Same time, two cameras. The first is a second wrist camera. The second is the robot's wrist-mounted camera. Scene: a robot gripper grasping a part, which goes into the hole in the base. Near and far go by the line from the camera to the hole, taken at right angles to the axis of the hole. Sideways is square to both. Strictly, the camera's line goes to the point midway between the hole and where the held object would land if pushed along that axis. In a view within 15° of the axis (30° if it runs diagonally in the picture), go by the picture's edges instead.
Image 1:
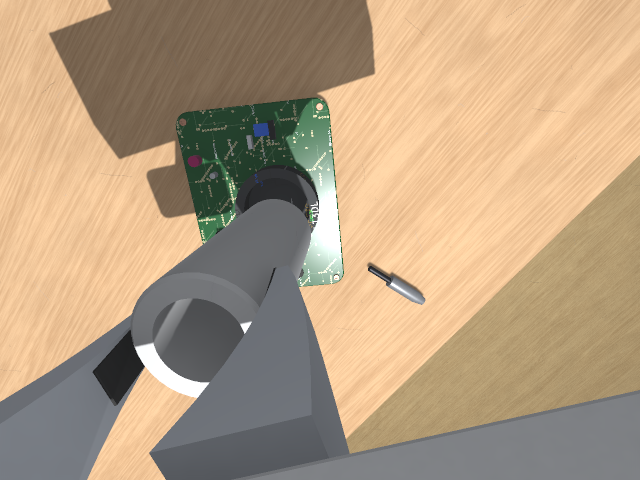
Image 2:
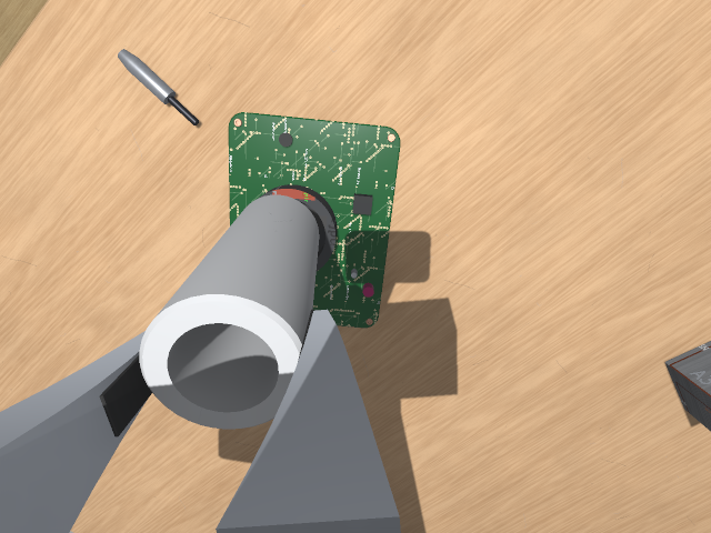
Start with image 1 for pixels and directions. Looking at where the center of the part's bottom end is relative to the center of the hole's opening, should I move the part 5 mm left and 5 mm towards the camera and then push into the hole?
Not yet. Tilt the part's rear end 5 deg right, pivoting on its tip. Then make that move, and slide it straight in.
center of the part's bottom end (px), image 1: (275, 234)
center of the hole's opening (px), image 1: (276, 210)
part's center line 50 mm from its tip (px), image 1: (250, 269)
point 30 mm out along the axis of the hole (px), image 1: (269, 225)
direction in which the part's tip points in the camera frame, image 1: [0.08, -0.29, 0.95]
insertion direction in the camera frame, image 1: [0.00, -0.34, 0.94]
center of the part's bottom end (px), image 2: (278, 235)
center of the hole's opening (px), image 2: (289, 235)
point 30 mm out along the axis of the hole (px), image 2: (278, 252)
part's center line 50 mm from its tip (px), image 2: (260, 279)
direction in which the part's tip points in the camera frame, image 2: [-0.06, -0.39, 0.92]
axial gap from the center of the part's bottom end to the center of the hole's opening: 25 mm
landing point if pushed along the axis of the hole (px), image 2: (287, 223)
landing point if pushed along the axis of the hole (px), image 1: (280, 221)
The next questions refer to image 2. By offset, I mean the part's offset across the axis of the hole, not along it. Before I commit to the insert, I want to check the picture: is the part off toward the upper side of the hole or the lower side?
It's off toward the upper side in the picture.
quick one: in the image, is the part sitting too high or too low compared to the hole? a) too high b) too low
a
